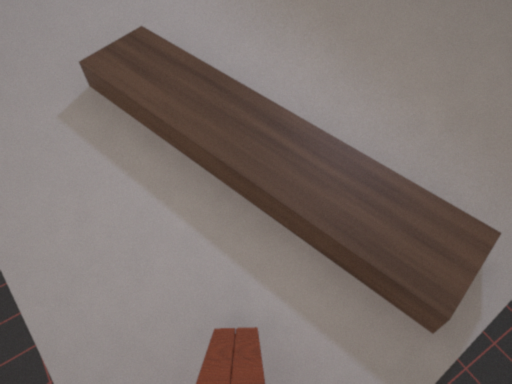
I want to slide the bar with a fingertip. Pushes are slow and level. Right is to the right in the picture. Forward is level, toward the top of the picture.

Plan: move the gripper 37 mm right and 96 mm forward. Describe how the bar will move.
It slides, and turns counterclockwise by about 25° (seen from above).

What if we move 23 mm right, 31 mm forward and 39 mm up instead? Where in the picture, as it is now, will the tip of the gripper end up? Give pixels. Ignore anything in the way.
[307, 206]

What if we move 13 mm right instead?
[274, 347]

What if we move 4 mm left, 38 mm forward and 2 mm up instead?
[229, 245]

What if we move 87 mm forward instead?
[241, 151]
